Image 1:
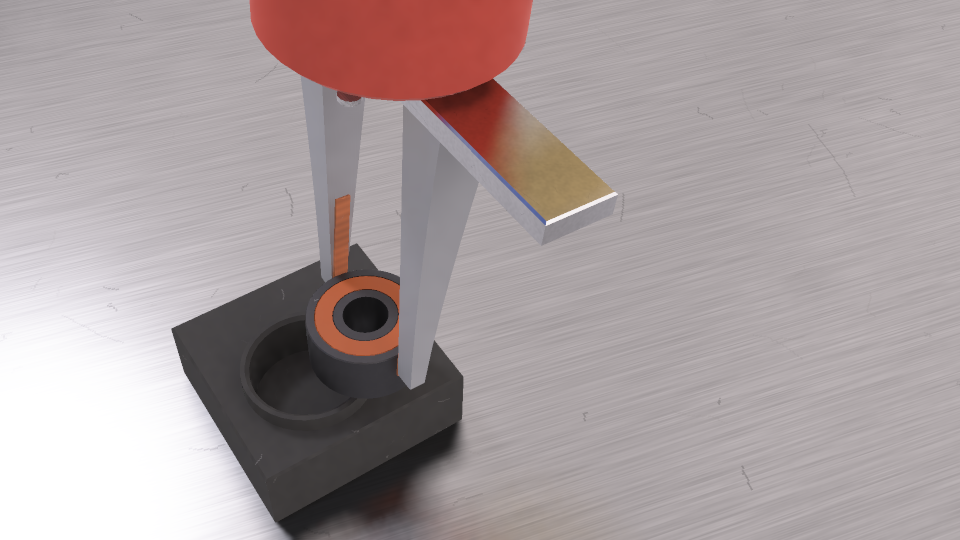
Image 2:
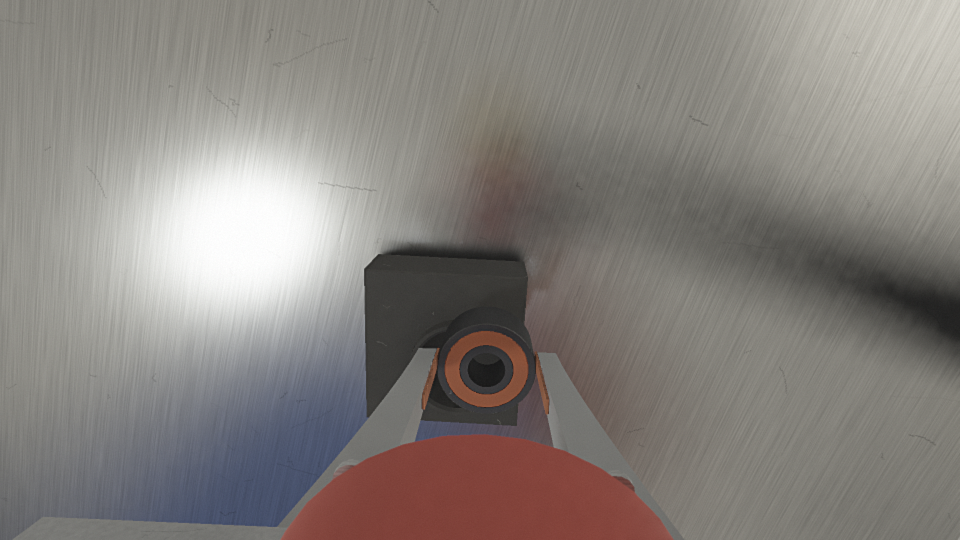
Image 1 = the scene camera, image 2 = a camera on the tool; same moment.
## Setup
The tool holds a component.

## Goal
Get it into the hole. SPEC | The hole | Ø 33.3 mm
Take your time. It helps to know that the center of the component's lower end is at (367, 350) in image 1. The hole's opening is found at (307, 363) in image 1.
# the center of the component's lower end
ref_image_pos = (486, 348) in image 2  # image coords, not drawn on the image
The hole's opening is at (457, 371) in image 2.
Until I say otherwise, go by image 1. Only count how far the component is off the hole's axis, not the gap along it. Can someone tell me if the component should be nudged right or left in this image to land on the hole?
It should be nudged left.

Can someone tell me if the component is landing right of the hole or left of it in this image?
It's landing right of it.
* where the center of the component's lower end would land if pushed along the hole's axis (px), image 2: (487, 339)
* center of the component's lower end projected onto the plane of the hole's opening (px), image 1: (369, 367)
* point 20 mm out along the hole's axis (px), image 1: (301, 320)
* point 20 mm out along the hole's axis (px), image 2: (453, 399)
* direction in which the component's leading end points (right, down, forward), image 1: [-0.04, 0.65, 0.76]
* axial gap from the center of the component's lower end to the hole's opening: 0.008 m
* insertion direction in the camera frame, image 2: [0.03, -0.26, 0.97]

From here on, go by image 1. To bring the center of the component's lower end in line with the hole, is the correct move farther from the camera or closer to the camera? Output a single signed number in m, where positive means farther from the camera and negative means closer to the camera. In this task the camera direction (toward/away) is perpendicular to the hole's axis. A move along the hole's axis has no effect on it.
0.004

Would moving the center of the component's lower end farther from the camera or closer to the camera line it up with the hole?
farther
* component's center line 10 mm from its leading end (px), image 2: (486, 361)
